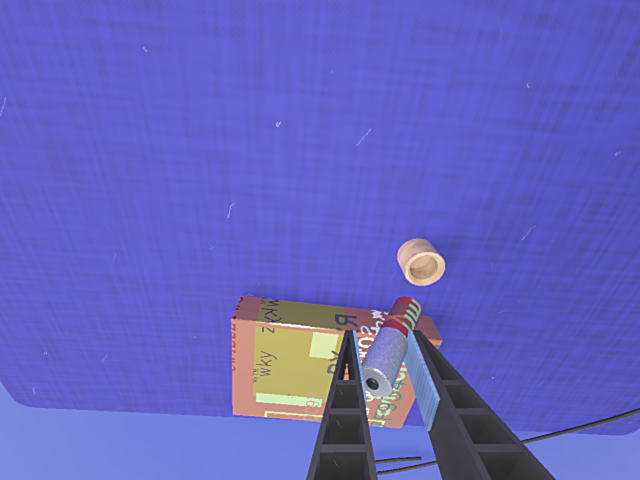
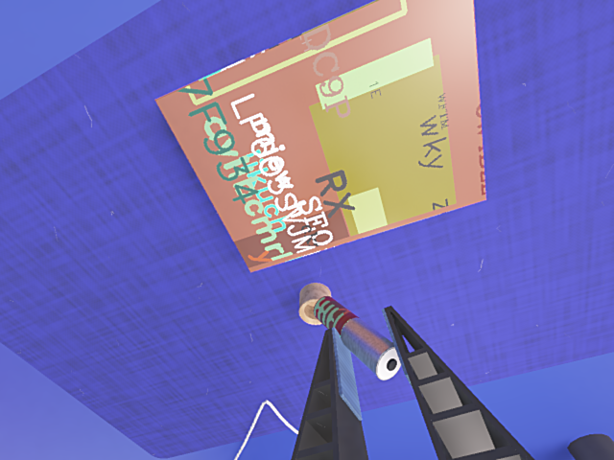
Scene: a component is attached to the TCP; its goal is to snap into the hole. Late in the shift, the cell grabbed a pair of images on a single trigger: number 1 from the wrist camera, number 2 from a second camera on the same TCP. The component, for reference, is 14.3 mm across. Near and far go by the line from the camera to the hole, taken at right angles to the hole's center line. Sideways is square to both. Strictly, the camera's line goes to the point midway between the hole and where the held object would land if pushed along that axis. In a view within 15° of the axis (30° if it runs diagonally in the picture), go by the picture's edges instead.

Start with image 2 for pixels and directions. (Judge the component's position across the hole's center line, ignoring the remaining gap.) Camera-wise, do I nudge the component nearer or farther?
farther

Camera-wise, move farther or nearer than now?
Farther

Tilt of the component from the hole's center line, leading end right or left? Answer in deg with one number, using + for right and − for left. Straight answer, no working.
-28

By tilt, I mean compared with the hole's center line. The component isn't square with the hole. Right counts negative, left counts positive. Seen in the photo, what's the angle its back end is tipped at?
-28°

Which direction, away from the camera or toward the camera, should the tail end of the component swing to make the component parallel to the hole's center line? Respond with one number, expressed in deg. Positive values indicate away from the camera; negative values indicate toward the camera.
13

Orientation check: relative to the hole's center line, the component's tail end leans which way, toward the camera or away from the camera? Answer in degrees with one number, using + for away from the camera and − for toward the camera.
-13

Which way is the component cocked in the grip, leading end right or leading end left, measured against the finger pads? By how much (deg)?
31 deg left

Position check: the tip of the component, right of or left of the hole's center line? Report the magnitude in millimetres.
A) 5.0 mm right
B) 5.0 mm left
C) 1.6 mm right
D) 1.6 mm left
A

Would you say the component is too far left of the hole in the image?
No
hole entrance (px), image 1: (425, 269)
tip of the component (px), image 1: (407, 307)
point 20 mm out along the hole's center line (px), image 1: (439, 292)
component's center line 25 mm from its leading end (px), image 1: (393, 339)
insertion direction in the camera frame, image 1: [0.00, -0.45, 0.89]
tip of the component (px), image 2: (324, 307)
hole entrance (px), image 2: (316, 312)
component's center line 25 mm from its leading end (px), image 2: (351, 330)
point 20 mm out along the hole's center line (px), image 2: (316, 338)
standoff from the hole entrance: 14.7 mm
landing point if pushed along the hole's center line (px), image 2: (322, 290)
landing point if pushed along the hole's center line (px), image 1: (400, 290)

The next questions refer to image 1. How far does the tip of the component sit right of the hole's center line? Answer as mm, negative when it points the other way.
-17.1

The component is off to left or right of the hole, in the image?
Left
